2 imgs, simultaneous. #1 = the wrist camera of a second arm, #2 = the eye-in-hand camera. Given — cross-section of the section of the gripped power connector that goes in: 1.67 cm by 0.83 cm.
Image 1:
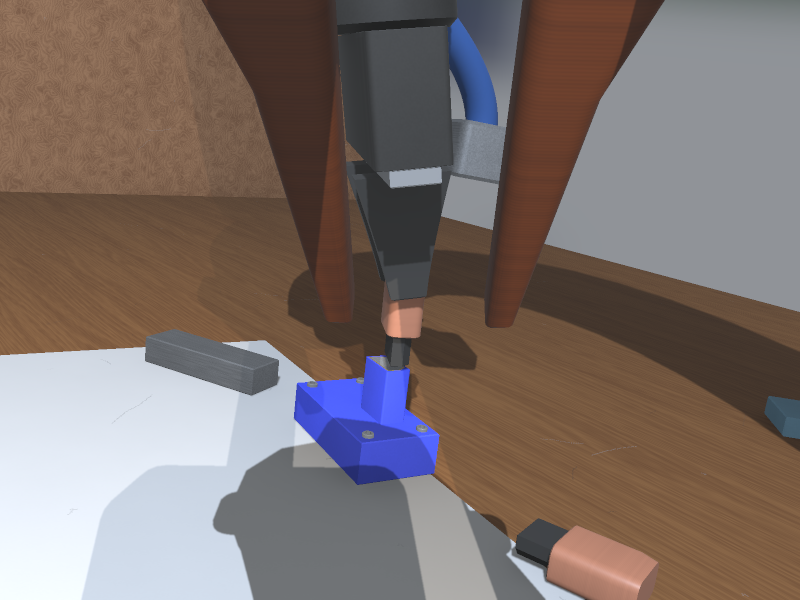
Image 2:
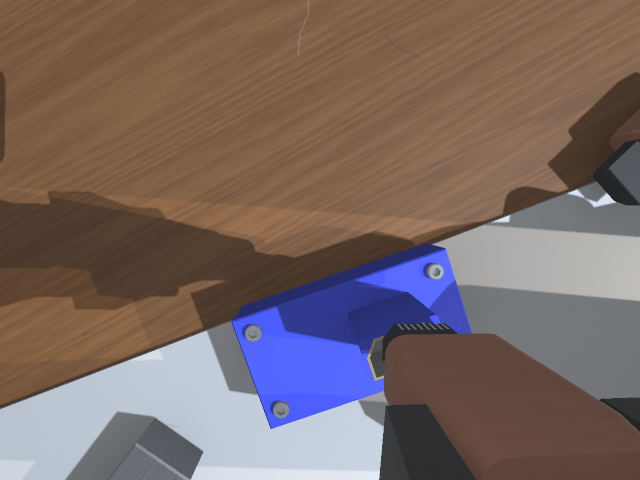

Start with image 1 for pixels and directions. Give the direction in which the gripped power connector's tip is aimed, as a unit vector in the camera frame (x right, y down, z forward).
[-0.10, 0.95, 0.29]
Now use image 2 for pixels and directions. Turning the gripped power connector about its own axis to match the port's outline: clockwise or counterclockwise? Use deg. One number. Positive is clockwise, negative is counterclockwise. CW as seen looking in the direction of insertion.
-19
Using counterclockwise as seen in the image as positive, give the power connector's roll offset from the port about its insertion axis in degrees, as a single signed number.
-19
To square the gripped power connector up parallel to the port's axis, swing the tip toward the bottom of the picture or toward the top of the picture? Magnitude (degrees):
1° down
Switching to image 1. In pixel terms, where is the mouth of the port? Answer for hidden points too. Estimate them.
(387, 363)
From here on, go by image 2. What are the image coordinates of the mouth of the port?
(404, 349)
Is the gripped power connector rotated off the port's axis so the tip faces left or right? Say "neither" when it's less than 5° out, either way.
neither
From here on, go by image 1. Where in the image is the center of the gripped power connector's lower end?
(396, 359)
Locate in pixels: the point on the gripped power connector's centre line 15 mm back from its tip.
(400, 326)
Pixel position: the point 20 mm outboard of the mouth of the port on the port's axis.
(393, 318)
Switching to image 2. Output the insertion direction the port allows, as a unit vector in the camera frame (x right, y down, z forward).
[-0.02, -0.07, 1.00]
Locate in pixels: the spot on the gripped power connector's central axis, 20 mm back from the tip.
(461, 387)
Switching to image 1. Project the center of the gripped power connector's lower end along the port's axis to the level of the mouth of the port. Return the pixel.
(396, 365)
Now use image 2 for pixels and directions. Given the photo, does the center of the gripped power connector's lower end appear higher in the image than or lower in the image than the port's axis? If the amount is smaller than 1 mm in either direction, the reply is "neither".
Higher
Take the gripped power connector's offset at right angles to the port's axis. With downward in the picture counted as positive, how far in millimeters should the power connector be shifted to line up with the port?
+3.2 mm
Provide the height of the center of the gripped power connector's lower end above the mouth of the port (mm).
2.7
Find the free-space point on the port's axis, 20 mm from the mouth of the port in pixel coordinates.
(435, 394)
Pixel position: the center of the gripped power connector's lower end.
(418, 340)
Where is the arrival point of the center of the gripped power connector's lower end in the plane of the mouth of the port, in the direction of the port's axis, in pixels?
(414, 336)
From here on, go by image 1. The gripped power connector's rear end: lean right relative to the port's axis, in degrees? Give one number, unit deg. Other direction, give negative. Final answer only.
-1
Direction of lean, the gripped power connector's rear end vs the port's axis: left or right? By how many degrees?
1° left
